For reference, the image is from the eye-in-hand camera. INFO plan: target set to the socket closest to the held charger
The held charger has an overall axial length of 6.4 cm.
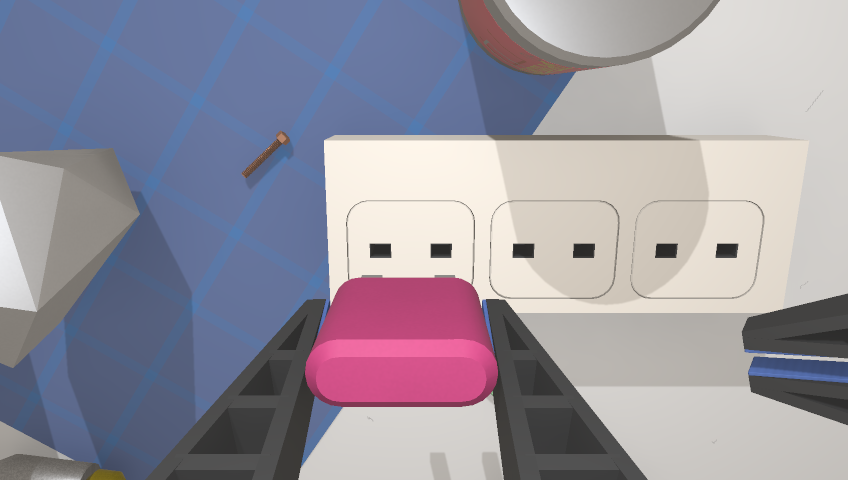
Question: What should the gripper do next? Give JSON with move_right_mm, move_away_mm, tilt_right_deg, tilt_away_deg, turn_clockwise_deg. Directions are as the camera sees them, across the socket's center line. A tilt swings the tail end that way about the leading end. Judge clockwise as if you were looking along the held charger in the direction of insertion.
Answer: {"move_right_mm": 0.0, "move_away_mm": 0.0, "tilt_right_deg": 0, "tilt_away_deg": 0, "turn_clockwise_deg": 0}
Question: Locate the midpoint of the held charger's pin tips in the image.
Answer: (408, 280)
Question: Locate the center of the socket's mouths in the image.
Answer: (410, 250)
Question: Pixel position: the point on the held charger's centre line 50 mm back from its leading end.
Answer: (403, 350)
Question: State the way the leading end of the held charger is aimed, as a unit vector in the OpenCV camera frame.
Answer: [0.00, -0.24, 0.97]
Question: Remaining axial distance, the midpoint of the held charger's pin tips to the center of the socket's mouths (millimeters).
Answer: 35 mm
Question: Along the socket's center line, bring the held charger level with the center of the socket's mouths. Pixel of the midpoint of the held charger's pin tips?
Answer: (410, 250)
